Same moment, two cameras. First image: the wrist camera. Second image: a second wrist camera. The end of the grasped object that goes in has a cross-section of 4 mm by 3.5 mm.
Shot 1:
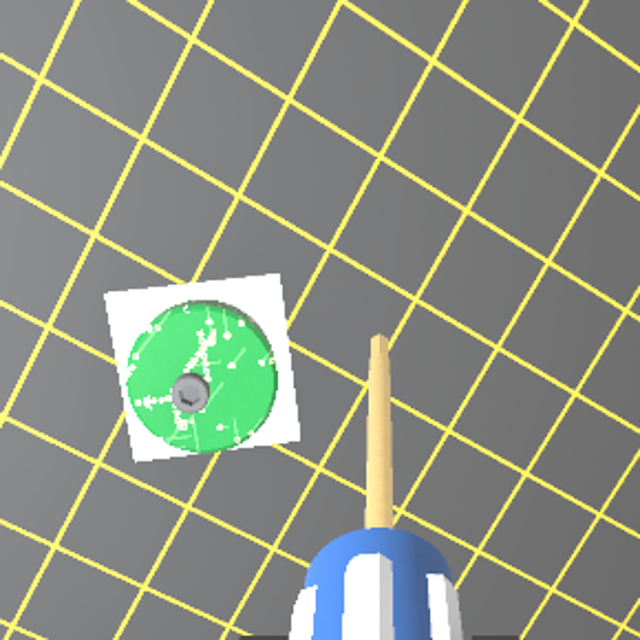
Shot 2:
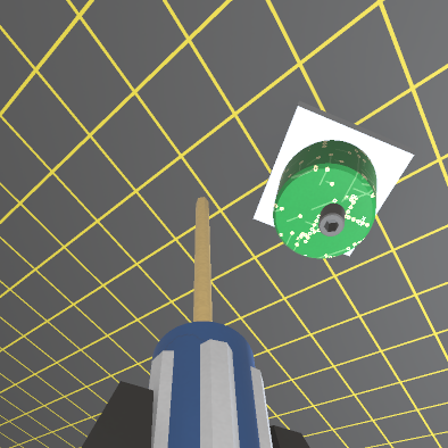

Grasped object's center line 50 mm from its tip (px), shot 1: (379, 463)
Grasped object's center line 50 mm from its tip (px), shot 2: (202, 281)
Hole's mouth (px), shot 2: (331, 225)
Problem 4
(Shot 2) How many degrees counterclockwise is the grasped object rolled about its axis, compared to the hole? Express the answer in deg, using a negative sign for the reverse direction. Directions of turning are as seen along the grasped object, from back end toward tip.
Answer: -5
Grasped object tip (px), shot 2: (202, 202)
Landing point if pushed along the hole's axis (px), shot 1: (377, 340)
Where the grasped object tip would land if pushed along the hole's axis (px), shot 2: (204, 197)
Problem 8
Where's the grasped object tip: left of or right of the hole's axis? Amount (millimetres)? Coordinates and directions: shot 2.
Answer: Left, 40.2 mm
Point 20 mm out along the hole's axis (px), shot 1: (183, 415)
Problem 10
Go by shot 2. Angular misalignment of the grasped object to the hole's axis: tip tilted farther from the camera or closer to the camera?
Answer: Farther
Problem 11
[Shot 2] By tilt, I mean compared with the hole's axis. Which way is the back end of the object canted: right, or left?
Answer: It's canted right.
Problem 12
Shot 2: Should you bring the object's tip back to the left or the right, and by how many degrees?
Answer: The right, 11°
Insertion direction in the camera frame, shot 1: [-0.14, -0.26, 0.96]
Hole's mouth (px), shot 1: (189, 395)
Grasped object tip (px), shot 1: (379, 342)
